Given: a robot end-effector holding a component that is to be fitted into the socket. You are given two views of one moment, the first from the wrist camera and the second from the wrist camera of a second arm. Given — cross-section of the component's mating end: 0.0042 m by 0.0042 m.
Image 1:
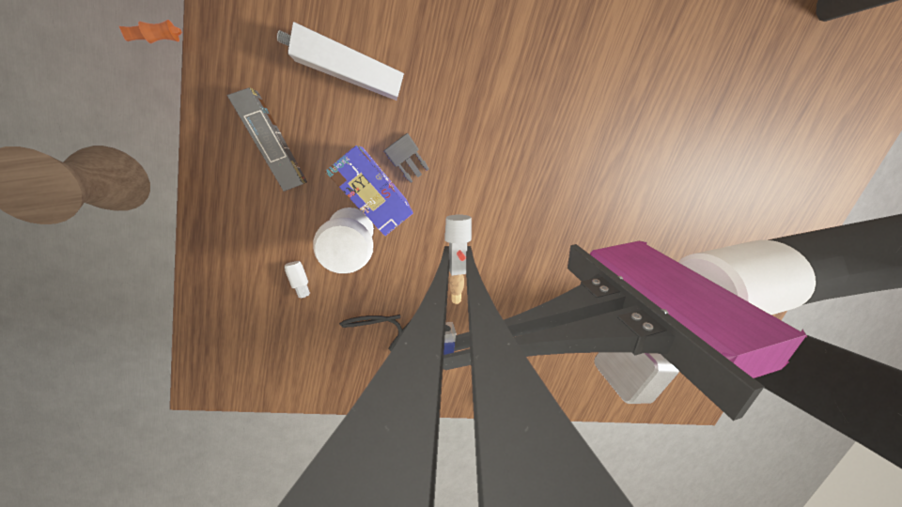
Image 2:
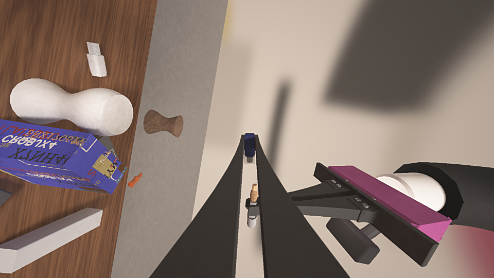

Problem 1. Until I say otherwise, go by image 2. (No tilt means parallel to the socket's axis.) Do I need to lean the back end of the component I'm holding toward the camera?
Yes.

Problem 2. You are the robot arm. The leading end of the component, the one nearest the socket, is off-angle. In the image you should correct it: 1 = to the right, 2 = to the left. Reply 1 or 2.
2

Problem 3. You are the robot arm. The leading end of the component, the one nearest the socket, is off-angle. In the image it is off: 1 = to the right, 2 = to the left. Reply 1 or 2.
1

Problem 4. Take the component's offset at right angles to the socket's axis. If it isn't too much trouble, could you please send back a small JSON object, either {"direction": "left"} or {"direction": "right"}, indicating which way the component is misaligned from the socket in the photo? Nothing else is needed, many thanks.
{"direction": "right"}

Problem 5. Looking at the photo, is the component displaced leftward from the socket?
No

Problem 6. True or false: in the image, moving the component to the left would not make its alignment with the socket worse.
True

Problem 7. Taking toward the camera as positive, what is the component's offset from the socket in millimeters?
2.4 mm

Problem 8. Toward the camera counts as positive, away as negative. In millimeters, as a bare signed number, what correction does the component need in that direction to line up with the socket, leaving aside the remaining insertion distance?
-2.4
